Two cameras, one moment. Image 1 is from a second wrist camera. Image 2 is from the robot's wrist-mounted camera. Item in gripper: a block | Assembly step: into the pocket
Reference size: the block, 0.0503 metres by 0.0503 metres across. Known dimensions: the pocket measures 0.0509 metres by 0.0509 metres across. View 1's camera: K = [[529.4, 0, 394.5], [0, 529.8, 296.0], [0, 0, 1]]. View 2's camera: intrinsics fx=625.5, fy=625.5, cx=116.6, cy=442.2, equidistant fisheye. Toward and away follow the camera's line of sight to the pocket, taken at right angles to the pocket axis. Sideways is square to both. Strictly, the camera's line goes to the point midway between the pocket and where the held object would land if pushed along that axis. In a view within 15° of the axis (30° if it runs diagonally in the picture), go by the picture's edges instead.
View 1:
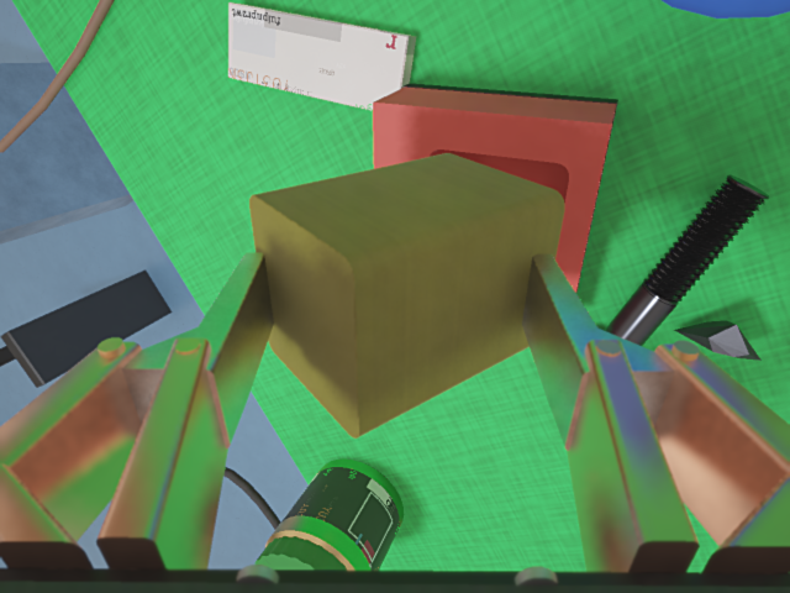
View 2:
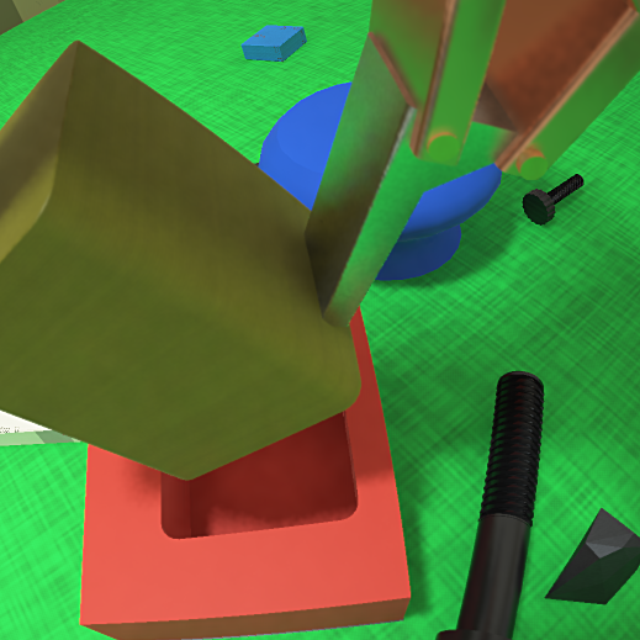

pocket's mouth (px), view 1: [489, 223]
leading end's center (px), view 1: [488, 246]
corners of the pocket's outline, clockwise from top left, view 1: [428, 147], [571, 164], [548, 294], [423, 269]
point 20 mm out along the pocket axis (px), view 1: [476, 244]
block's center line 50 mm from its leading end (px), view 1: [357, 294]
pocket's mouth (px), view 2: [252, 438]
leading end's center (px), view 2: [253, 348]
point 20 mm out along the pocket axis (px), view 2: [237, 402]
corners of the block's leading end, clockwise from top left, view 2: [175, 313], [323, 212], [365, 401], [178, 485]
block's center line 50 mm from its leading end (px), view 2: [66, 242]
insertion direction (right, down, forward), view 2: [0.37, 0.43, 0.83]
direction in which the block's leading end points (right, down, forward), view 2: [0.79, 0.31, 0.53]
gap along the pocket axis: 32 mm
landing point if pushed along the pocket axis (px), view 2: [275, 414]
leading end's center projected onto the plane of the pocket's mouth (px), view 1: [509, 210]
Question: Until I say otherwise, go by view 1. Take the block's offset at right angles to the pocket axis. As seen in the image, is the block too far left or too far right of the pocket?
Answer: Too far right
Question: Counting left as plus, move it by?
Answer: 4 mm
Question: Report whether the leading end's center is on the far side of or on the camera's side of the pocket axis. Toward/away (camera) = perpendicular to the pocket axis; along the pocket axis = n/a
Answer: camera's side
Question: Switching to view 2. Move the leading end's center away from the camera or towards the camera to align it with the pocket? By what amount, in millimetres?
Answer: towards, 4 mm
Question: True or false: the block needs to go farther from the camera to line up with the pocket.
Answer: False
